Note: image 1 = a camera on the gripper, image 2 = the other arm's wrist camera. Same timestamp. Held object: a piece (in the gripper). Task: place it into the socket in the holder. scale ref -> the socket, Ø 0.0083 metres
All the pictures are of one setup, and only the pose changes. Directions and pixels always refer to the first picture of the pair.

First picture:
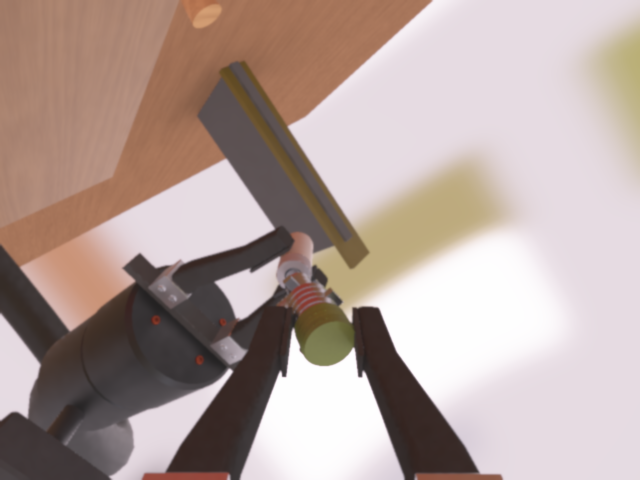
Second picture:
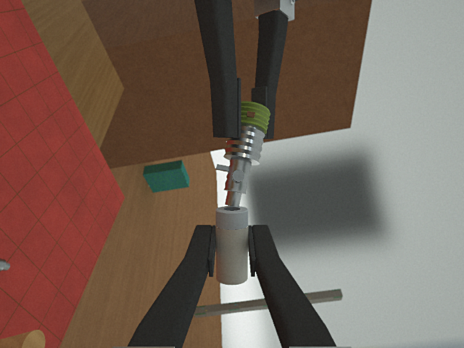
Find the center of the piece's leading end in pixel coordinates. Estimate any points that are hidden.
(293, 276)

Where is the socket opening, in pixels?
(293, 275)

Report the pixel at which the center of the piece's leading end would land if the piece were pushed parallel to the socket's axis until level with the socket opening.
(293, 275)

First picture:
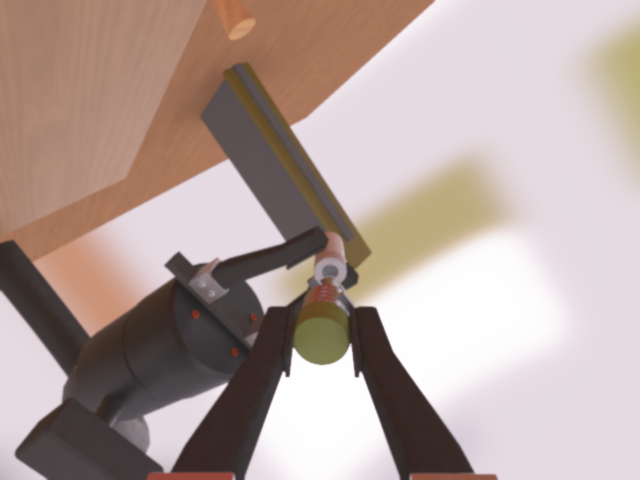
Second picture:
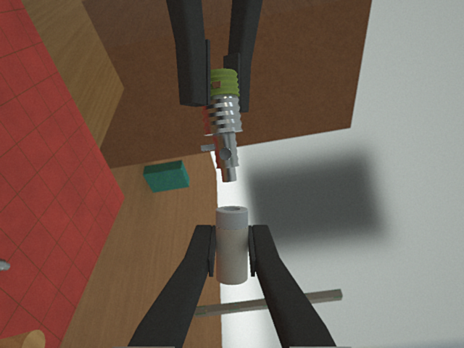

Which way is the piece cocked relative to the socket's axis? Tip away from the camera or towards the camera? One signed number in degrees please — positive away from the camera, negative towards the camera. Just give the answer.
6

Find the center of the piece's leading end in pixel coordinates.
(330, 282)

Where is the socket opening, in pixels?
(330, 272)

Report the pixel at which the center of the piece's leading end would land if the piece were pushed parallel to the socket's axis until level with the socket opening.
(329, 269)
